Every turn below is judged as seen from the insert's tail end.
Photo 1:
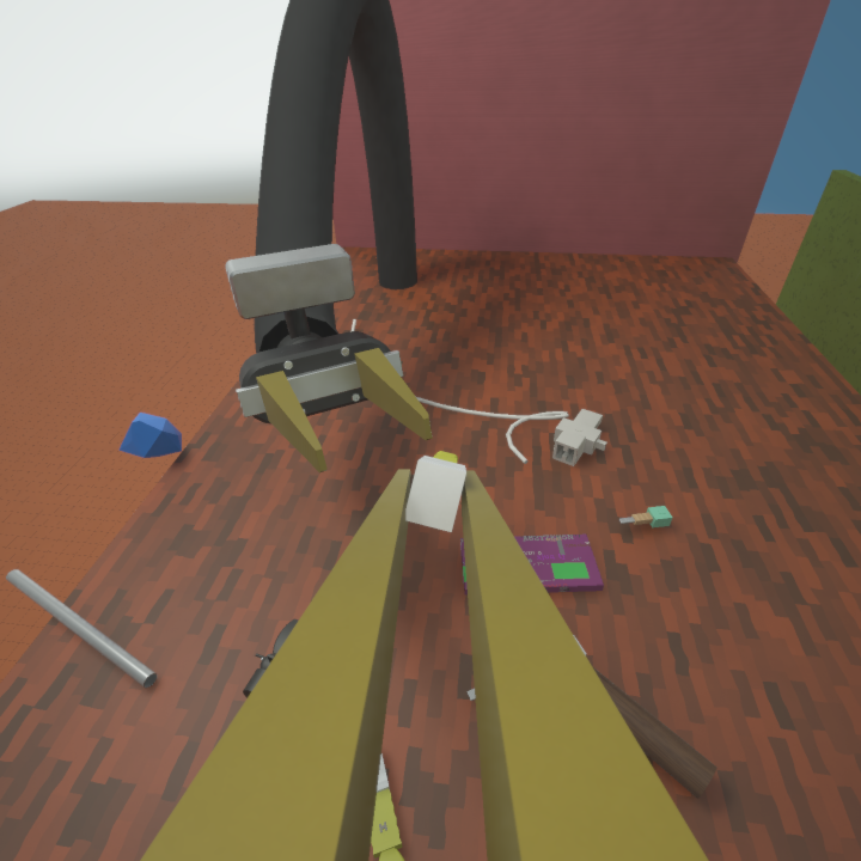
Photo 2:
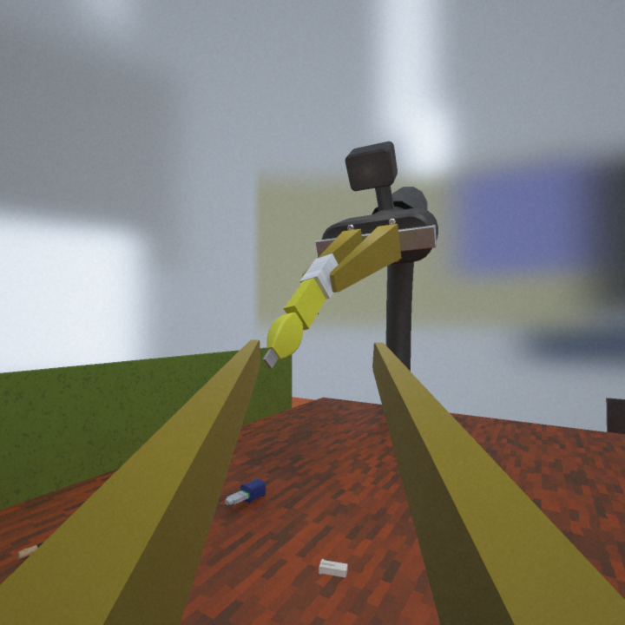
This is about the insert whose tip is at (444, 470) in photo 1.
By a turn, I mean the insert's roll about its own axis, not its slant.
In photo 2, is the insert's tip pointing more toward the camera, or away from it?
Toward

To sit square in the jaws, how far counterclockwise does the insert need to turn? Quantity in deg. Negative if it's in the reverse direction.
13

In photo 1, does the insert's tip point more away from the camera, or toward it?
Away
